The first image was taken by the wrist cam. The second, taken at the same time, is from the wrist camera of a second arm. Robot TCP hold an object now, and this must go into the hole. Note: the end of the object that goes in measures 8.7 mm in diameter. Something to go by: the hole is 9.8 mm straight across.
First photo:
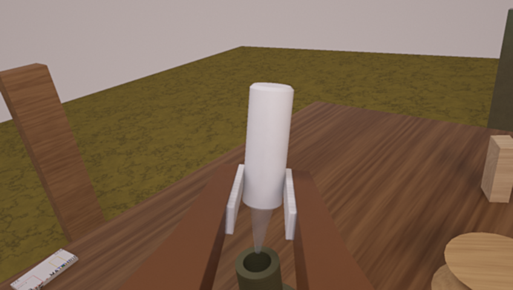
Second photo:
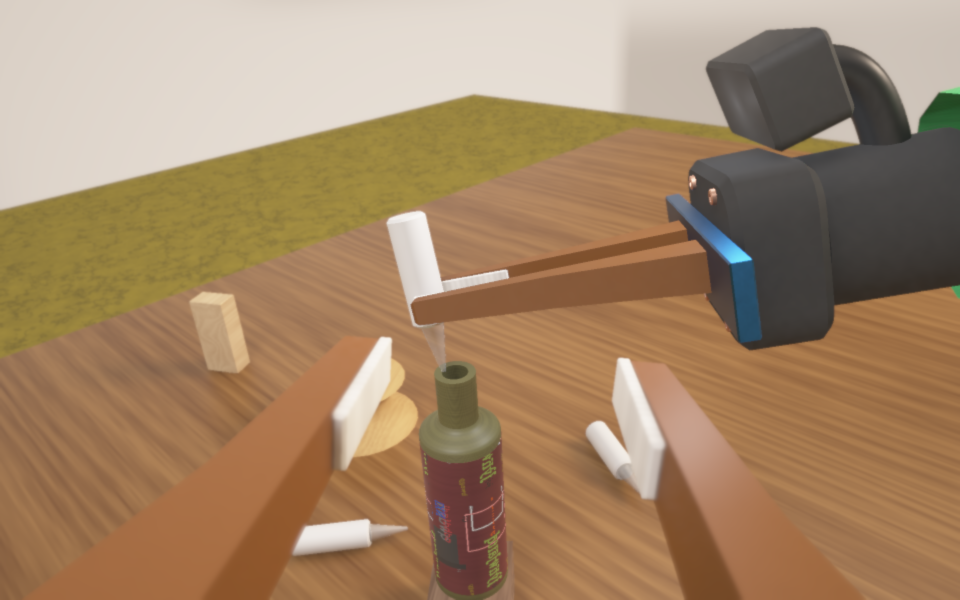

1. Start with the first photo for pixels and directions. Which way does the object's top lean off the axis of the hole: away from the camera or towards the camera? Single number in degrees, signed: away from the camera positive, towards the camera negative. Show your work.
If it were straight, the object would be seen about 47° from end-on
It's seen about 57° from end-on
Its top leans 57 - 47 = 10° away from the camera, so its tip points towards the camera
=> 10

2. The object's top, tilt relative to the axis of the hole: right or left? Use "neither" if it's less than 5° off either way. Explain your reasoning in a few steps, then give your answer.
Tip at [257, 252]
50 mm back along its center line: [269, 112]
If it were straight, that would be at [238, 121]
The difference has a component of 33.6 px right
At about 3.3 px/mm, that's 33.6 / 3.3 = 10.2 mm
Its top leans asin(10.2 / 50) = 12° that way, so its tip points left
=> Right

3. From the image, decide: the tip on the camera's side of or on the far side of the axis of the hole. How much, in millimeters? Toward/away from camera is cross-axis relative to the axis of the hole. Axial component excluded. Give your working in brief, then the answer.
The first photo: tip at [257, 252], hole at [257, 261]
The second photo: tip at [443, 371], hole at [455, 372]
Let g be the gap along the axis, d the offset away from the first photo's camera, and s the offset to the right in the first photo
s ≈ 0.7 mm
In the first photo it looks 3.1 mm out along the axis: 0.72 g + 0.69 d = 3.1
In the second photo it looks -4.1 mm across the axis (right is positive): -1.0 d + 0.02 s = -4.1
Solving: g = 0.4 mm, d = 4.1 mm
=> 4.1 mm to the far side
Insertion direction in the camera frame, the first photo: [0.12, 0.89, 0.43]
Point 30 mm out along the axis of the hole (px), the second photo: [448, 299]
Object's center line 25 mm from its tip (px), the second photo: [427, 307]
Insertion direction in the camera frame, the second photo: [0.05, 0.89, 0.46]
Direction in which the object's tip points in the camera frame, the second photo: [0.21, 0.94, 0.27]
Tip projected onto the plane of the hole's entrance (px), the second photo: [443, 371]
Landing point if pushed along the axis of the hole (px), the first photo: [257, 252]

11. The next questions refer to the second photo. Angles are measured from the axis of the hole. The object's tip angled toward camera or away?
toward

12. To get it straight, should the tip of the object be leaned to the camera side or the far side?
Lean it 12° to the far side.

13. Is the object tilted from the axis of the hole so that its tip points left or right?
Right

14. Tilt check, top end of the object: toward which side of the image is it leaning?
Left
